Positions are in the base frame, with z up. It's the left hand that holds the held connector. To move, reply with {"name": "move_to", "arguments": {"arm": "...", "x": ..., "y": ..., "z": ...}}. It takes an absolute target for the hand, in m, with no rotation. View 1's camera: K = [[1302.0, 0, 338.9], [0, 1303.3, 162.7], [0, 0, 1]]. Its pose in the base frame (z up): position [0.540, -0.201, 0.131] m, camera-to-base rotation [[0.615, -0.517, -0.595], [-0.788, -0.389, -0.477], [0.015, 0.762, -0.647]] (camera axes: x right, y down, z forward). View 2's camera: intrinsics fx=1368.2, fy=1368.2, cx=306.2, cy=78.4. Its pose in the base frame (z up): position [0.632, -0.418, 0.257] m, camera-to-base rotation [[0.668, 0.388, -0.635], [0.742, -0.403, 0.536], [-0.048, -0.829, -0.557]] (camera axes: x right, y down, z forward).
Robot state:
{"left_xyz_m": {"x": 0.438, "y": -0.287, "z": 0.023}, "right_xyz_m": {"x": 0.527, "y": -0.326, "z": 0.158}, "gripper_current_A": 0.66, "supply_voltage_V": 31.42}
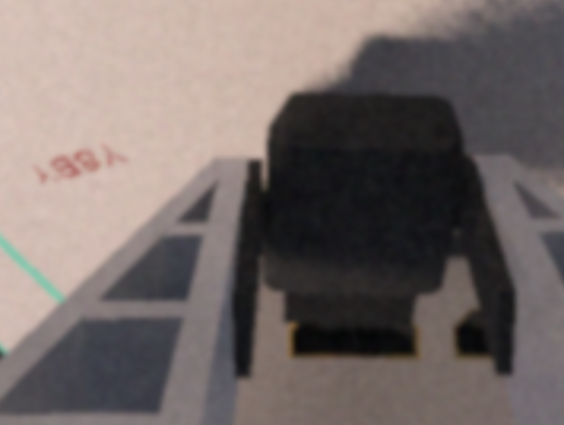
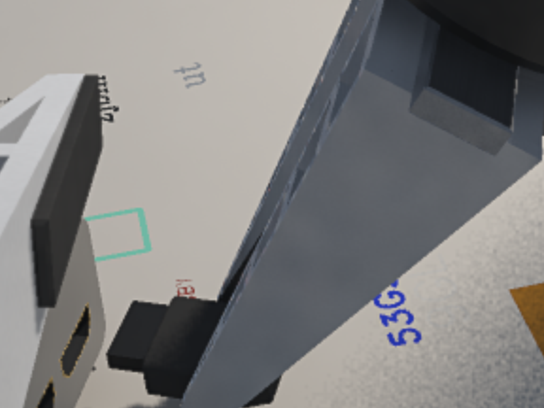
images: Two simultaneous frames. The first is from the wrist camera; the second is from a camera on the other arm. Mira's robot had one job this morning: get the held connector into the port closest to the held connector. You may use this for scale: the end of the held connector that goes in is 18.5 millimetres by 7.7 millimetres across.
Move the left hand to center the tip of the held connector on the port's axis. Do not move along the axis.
{"name": "move_to", "arguments": {"arm": "left", "x": 0.439, "y": -0.288, "z": 0.021}}
